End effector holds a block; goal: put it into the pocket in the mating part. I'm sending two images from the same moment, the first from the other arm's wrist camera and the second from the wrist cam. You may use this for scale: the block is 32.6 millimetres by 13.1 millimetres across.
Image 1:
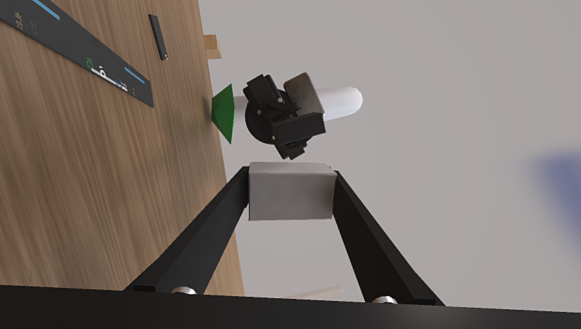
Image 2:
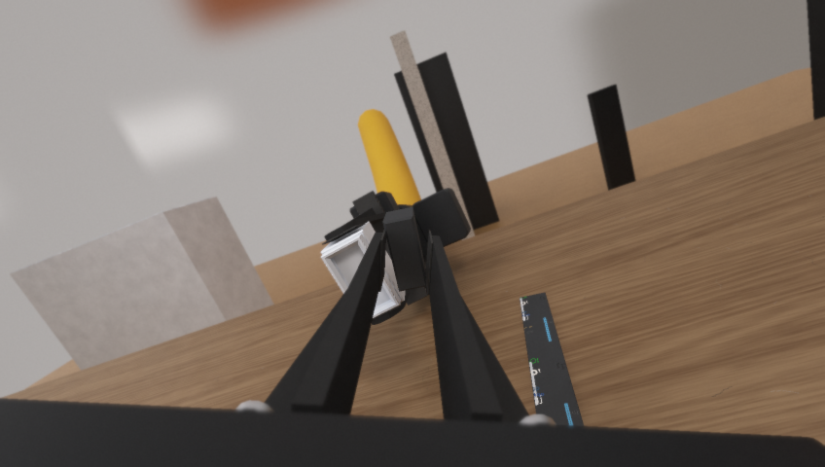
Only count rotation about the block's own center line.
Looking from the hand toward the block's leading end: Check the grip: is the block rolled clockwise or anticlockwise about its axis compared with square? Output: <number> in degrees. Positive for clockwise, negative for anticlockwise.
-15
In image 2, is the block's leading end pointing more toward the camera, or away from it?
Away
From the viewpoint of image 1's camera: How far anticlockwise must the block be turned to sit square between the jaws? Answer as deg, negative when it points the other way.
15
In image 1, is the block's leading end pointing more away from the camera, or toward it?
Toward
